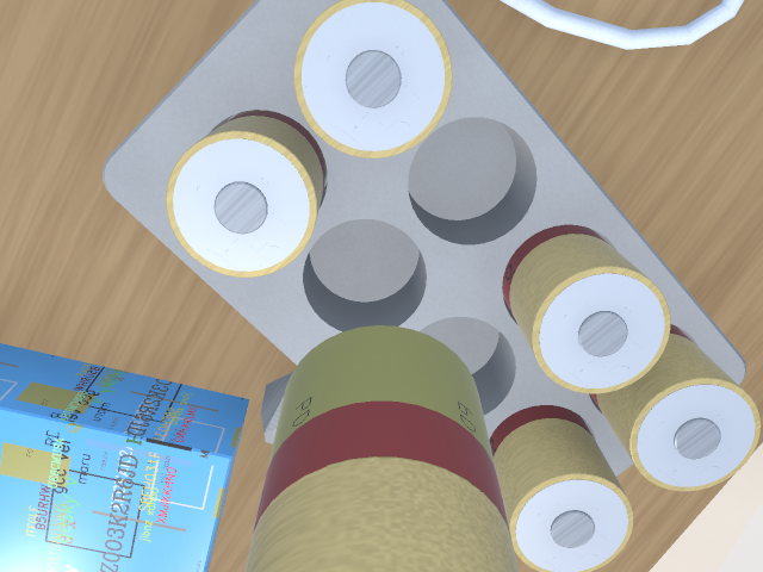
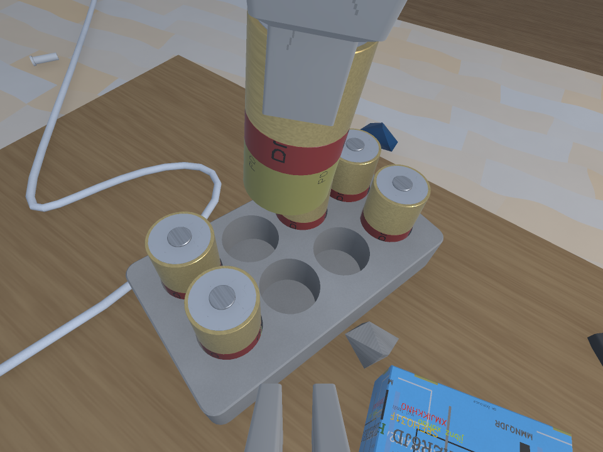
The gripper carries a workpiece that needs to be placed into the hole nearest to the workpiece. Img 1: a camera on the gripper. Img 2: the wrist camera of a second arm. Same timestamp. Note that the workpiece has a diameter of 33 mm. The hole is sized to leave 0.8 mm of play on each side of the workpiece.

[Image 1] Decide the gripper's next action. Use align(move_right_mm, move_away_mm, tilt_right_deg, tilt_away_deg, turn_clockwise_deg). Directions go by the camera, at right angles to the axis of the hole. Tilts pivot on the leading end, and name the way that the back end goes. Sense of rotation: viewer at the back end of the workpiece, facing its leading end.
align(-2.5, 5.1, 2, -4, 0)
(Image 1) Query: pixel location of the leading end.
[381, 411]
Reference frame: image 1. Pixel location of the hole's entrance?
[364, 279]
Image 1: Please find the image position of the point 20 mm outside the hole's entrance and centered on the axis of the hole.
[365, 305]
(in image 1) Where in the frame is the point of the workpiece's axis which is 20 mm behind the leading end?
[381, 491]
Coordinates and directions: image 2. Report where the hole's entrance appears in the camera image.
[289, 285]
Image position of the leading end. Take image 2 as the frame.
[286, 180]
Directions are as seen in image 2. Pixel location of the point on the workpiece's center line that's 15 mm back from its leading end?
[291, 152]
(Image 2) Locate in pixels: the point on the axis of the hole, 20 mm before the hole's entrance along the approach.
[291, 267]
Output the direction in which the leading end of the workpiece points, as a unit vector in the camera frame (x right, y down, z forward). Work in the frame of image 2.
[-0.14, 0.55, 0.83]
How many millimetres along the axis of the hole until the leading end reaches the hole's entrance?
81.9 mm
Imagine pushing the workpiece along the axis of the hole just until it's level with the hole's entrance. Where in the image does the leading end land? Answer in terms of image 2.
[281, 280]
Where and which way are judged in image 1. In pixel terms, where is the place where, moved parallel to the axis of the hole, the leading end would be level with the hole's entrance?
[373, 261]
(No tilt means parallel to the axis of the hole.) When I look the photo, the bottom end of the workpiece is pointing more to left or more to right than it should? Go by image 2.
left
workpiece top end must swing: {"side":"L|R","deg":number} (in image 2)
{"side":"L","deg":4.5}
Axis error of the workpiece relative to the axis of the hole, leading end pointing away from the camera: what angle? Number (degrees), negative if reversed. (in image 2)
+1.7
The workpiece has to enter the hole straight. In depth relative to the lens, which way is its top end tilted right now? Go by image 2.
Toward the lens
